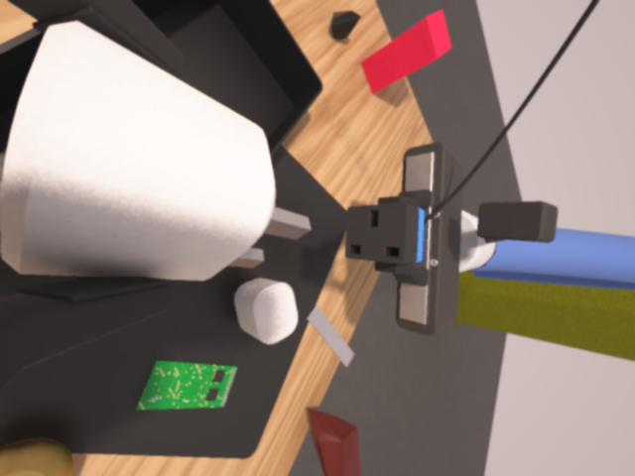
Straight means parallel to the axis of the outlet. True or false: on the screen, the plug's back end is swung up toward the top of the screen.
True
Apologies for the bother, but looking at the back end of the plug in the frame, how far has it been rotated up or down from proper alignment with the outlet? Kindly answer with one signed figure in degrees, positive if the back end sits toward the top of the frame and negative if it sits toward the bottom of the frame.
+7°
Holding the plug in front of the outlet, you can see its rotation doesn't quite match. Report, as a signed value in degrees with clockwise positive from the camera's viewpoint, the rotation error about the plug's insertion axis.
-28 degrees
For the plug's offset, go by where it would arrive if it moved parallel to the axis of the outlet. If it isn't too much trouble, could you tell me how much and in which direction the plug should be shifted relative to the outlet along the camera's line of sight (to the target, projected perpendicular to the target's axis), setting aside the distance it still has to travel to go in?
2 mm away from the camera
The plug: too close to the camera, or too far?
Too close
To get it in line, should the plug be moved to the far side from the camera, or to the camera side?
To the far side from the camera, 2 mm.
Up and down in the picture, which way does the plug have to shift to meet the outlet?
Down
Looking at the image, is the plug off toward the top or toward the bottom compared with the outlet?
It's off toward the top of the image.
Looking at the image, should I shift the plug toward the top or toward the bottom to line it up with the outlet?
Shift it toward the bottom of the image.
